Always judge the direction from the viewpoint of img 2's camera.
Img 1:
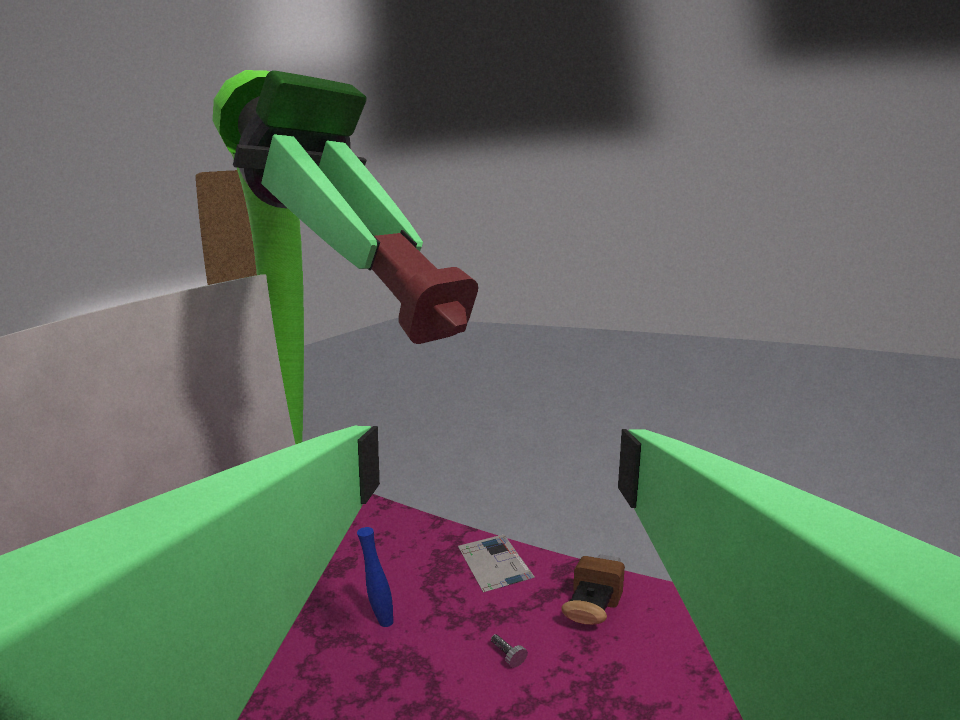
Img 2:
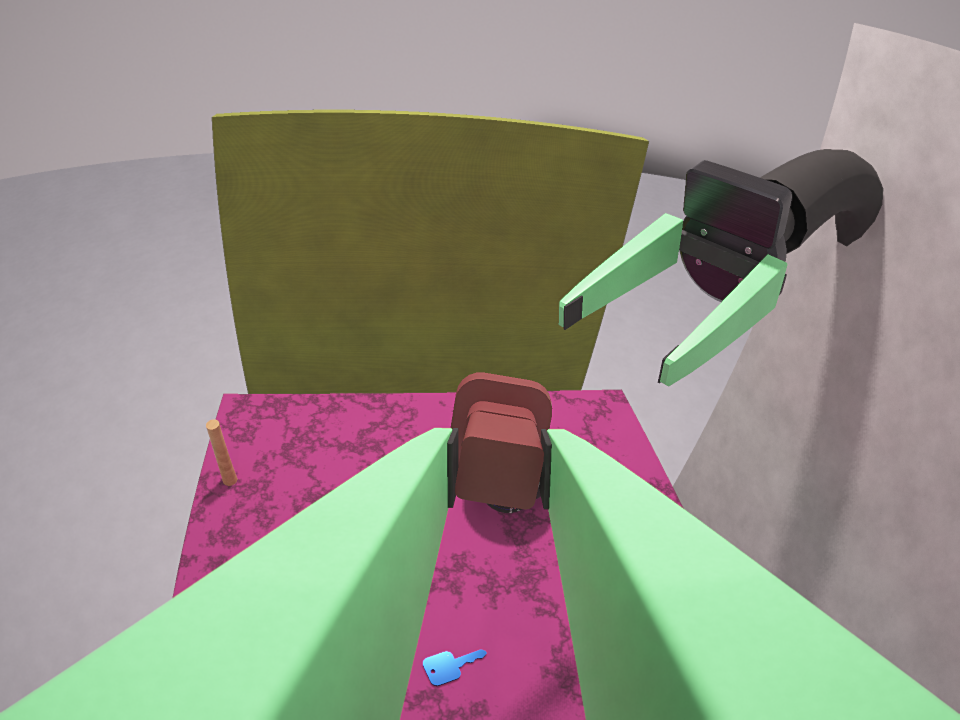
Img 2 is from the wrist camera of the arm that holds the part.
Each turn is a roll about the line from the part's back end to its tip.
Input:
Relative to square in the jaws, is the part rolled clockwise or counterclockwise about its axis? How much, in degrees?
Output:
9° clockwise

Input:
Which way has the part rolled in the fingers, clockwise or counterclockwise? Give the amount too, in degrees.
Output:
9° clockwise

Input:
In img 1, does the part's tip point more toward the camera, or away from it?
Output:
Toward

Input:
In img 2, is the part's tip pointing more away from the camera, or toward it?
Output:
Away
